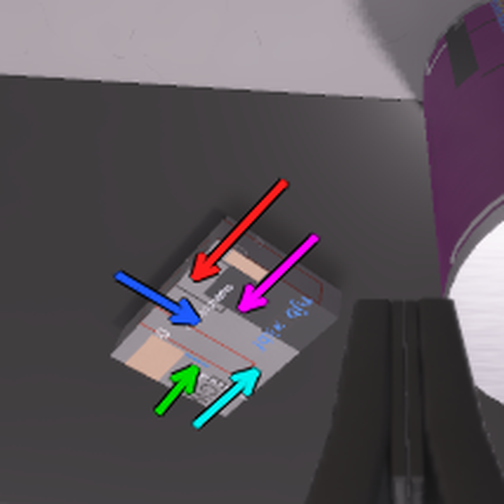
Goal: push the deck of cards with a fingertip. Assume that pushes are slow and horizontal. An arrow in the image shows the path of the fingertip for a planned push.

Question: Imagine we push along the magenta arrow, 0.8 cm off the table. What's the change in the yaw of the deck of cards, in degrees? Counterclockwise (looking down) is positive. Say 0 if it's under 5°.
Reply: 0
